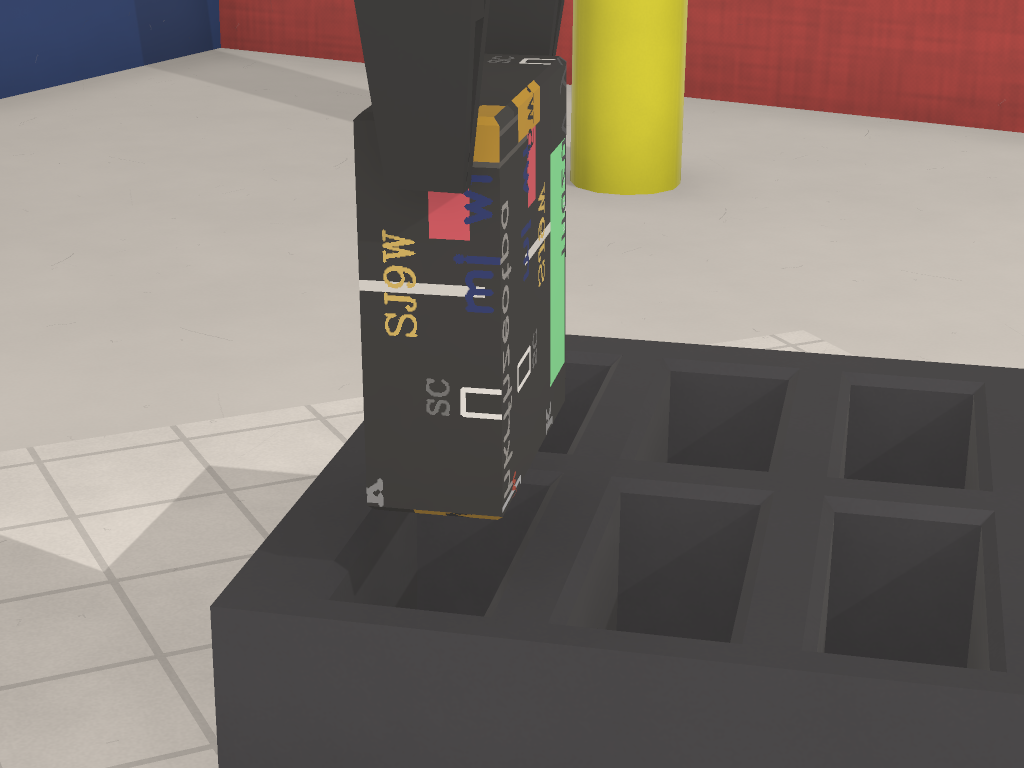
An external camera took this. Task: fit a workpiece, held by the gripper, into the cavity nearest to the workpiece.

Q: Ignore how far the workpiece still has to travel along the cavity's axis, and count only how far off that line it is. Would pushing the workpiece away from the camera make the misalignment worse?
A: Yes
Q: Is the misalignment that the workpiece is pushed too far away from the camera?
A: Yes
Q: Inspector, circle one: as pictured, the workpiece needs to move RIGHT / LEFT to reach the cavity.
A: Left
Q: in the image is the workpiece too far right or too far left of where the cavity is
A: too far right
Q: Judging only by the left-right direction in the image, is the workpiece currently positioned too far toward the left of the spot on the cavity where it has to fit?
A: No
